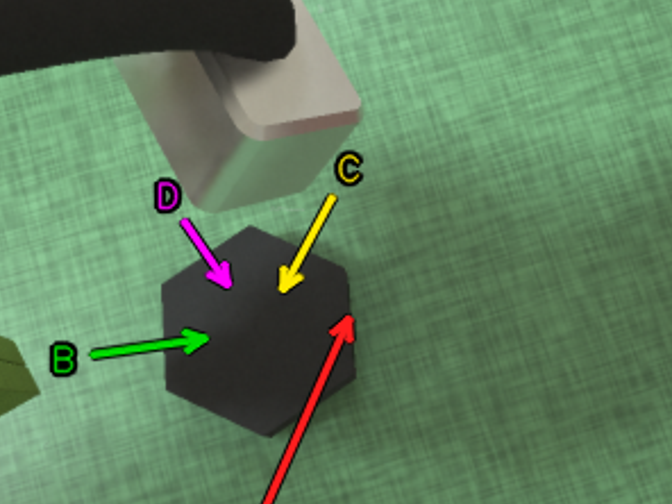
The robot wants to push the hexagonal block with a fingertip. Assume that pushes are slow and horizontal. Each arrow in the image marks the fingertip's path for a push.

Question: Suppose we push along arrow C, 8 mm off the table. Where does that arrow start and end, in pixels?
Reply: From (332, 197) to (283, 288)

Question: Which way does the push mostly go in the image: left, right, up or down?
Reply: down

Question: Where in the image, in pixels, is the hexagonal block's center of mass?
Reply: (260, 332)

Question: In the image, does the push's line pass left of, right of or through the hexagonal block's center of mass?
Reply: Through it

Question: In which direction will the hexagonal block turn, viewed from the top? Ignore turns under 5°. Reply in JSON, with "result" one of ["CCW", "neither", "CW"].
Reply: {"result": "neither"}
